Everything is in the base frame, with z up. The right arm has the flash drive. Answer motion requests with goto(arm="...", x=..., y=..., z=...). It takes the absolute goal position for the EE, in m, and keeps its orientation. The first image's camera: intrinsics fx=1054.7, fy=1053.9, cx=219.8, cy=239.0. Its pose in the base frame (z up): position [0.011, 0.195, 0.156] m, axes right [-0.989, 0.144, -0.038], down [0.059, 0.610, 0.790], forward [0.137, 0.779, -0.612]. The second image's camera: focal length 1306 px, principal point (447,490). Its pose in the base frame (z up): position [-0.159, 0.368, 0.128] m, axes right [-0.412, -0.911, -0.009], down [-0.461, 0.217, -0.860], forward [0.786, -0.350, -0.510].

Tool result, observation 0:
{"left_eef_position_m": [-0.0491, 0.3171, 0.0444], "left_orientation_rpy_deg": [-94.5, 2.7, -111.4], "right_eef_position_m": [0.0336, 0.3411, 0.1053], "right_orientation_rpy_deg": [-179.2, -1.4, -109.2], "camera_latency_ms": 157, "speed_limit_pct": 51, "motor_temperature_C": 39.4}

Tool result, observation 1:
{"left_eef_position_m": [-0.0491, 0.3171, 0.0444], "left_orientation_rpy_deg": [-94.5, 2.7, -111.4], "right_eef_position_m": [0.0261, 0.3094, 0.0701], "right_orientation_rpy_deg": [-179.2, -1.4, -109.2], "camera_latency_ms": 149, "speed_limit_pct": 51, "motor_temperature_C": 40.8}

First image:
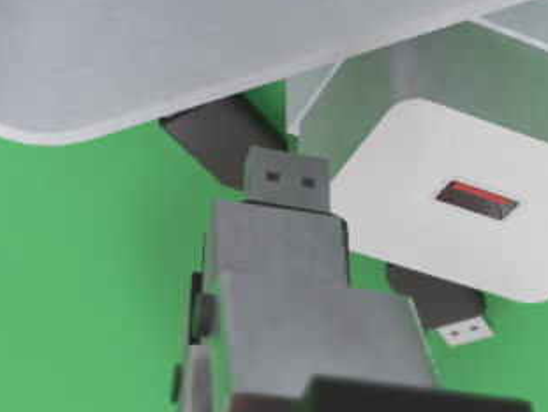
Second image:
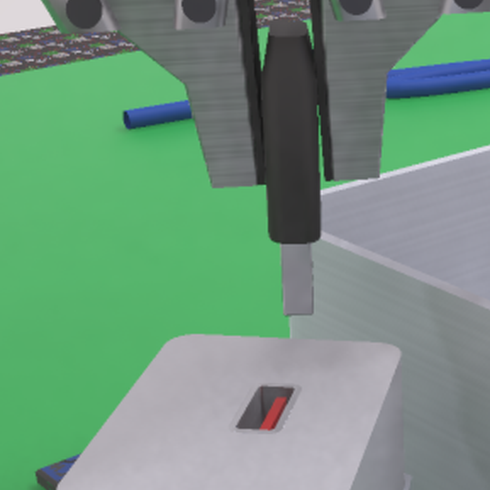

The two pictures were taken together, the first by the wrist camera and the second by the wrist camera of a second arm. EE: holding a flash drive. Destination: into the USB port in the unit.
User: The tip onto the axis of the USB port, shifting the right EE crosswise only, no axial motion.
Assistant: goto(arm="right", x=-0.0025, y=0.3238, z=0.0701)
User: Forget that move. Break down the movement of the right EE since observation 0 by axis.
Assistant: [-0.0075, -0.0317, -0.0352]
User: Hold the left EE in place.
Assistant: goto(arm="left", x=-0.0491, y=0.3171, z=0.0444)
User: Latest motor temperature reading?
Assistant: 40.8 C
